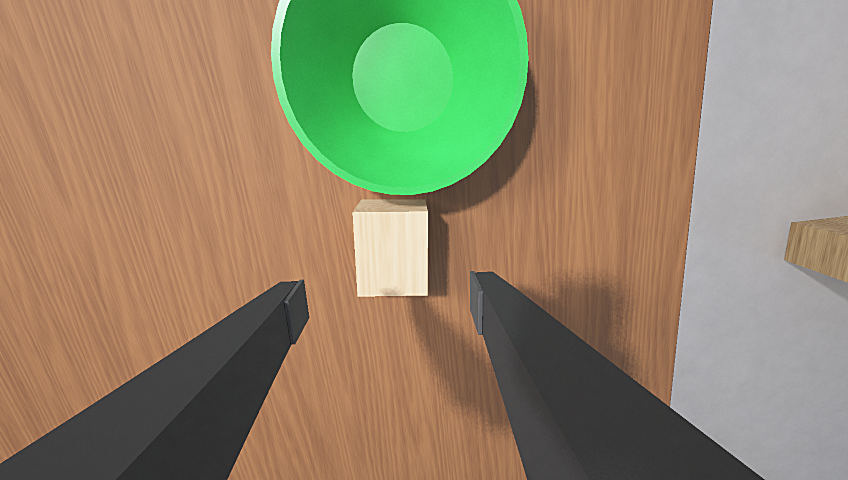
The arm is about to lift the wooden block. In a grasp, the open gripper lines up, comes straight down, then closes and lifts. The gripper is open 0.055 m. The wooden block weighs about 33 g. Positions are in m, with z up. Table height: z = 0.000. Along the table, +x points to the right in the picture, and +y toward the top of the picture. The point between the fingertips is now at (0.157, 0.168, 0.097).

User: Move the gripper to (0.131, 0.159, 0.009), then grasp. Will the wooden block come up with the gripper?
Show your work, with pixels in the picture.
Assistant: Open fingertips: (302, 245) and (399, 240)
Their height above the table: 0.009 m
Way in: a finger hits the wooden block at (399, 240).
Answer: No

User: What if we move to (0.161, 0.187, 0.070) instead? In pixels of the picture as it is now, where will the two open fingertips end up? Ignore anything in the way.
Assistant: (328, 222) and (469, 216)

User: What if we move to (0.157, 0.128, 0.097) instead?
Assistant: (316, 395) and (465, 387)

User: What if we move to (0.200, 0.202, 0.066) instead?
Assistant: (430, 183) and (569, 177)

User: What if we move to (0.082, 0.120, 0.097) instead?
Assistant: (111, 419) and (261, 411)

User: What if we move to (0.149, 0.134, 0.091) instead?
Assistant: (297, 372) and (442, 364)

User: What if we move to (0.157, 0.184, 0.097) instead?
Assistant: (302, 252) and (471, 244)

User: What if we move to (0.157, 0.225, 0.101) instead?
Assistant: (283, 119) and (479, 112)
